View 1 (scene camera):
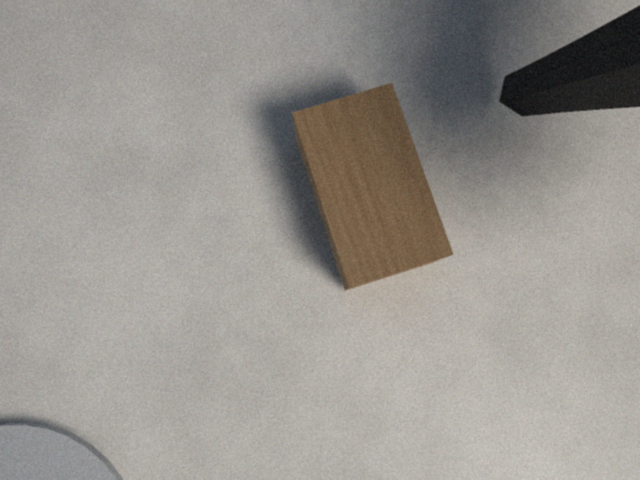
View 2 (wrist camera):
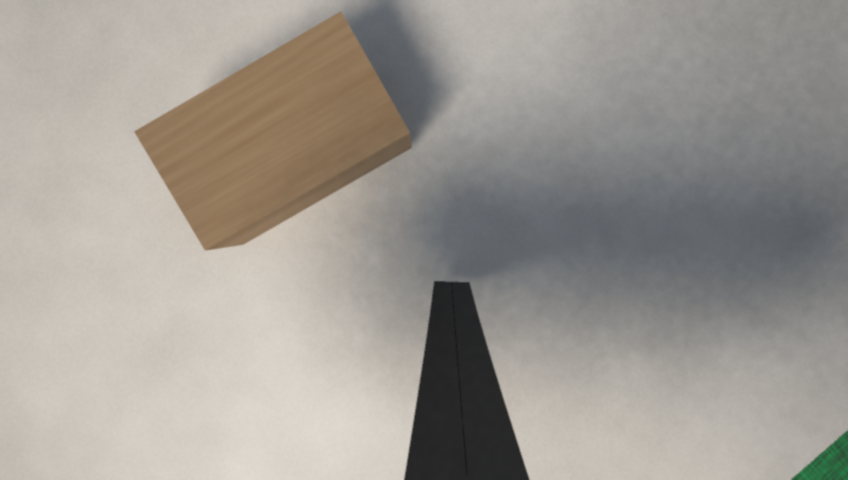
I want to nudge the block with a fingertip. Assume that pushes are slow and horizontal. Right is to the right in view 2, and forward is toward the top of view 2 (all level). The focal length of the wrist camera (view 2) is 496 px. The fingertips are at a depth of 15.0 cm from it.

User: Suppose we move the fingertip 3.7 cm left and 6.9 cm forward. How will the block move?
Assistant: It slides, and turns counterclockwise by about 50° (seen from above).

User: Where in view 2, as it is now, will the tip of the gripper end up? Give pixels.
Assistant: (324, 64)

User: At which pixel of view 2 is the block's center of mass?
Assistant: (286, 140)

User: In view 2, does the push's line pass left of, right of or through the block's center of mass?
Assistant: Right of it

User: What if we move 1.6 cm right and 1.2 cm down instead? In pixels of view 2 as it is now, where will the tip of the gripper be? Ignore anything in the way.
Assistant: (496, 289)

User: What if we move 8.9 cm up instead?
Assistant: (494, 410)

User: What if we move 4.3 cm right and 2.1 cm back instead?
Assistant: (592, 364)

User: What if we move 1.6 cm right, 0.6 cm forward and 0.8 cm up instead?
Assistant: (507, 278)
